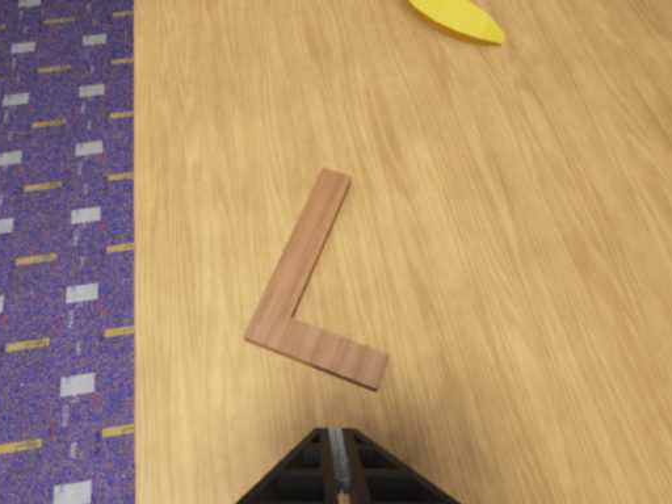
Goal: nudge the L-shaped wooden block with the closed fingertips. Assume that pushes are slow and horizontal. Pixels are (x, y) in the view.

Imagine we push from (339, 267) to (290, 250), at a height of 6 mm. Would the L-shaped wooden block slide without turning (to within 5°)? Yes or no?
No
